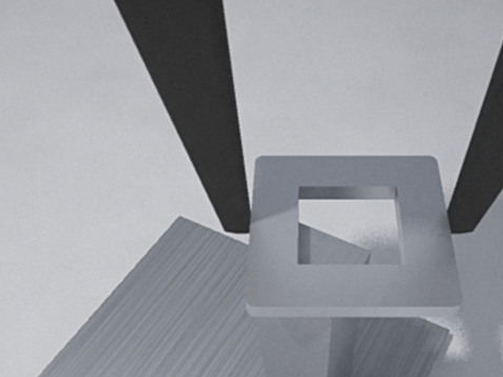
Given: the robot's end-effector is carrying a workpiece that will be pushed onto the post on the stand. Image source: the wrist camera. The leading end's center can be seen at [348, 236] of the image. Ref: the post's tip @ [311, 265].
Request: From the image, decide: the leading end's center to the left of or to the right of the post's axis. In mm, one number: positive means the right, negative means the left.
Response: 8.3
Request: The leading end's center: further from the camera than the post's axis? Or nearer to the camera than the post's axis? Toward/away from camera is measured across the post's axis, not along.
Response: Further
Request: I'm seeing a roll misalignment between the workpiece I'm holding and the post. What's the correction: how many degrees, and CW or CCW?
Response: 27.9° CW
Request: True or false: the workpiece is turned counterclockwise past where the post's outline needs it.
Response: True
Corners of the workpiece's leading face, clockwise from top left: [256, 168], [432, 168], [459, 317], [246, 317]
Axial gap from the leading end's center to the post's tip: 1.6 mm
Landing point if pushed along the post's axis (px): [347, 240]
